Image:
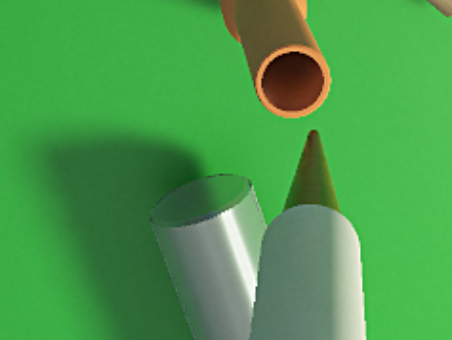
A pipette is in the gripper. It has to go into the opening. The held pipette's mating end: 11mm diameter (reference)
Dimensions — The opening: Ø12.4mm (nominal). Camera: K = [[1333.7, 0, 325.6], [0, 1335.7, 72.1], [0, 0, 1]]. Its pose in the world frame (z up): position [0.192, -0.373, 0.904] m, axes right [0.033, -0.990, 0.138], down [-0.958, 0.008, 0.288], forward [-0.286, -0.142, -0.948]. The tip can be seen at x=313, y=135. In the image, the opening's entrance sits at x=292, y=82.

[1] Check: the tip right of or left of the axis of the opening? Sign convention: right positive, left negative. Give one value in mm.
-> 0
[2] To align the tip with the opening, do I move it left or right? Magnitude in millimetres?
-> 0 mm
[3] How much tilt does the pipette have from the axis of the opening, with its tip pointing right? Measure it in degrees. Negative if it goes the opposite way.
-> 7
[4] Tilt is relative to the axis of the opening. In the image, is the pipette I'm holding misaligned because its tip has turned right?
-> Yes
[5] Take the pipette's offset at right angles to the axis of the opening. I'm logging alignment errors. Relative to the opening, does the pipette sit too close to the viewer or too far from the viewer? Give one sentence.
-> It sits too far from the viewer.
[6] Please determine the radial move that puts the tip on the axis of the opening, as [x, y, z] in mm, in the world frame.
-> [3.3, 1.4, 0.0]
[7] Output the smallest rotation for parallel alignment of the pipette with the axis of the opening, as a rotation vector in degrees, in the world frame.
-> [8, -2, 0]
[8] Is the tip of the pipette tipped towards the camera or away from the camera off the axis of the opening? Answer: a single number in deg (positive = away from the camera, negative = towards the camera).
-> 5
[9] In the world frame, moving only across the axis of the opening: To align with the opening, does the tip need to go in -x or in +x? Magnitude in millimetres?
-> +x, 3 mm
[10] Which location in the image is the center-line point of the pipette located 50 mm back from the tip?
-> x=310, y=238
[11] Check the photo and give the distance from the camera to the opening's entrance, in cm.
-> 26.1 cm
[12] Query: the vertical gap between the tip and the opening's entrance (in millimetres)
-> 22 mm
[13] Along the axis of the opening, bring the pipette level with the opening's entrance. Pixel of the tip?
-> x=299, y=98
